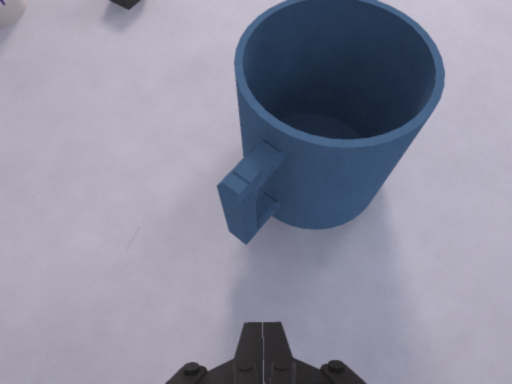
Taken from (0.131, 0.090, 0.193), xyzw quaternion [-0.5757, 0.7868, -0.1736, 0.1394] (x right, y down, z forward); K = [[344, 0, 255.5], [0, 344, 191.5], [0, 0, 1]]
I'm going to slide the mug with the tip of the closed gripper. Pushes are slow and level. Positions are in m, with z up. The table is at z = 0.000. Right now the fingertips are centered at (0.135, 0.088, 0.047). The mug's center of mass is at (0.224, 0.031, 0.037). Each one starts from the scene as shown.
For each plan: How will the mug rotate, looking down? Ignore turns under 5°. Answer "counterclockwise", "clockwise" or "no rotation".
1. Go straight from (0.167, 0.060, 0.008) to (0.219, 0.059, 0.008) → clockwise
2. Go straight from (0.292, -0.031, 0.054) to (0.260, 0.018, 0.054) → counterclockwise
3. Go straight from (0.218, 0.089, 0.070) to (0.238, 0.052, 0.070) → clockwise
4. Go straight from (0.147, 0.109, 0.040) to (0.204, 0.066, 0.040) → clockwise
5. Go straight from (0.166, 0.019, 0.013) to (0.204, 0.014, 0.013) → counterclockwise
